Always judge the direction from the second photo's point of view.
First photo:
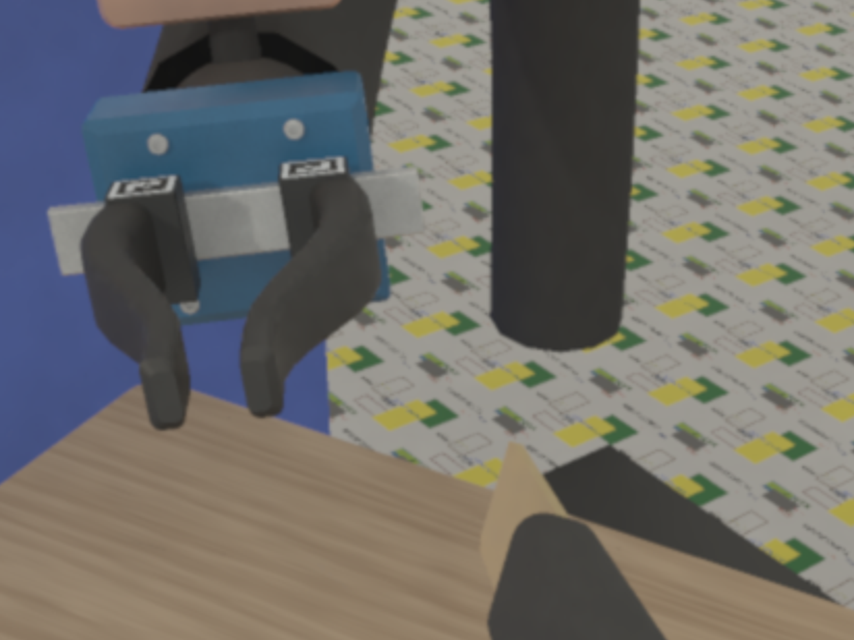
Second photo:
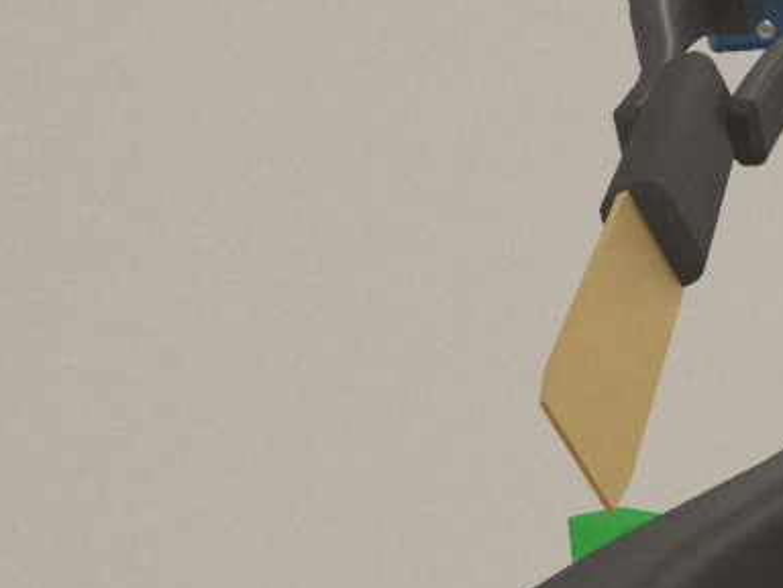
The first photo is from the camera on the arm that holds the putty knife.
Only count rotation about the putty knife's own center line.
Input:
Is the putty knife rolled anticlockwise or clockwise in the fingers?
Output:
Anticlockwise

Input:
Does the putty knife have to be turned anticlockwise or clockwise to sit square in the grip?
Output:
Clockwise
